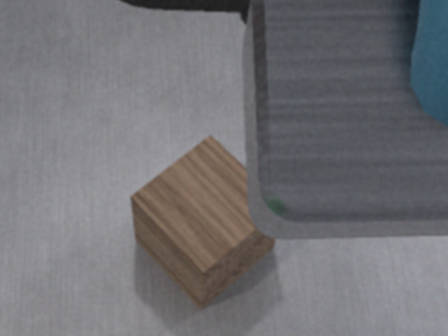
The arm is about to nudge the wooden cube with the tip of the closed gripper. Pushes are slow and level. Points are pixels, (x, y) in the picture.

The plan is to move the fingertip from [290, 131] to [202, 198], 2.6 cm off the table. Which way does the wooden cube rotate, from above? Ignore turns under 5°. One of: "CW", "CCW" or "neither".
CCW
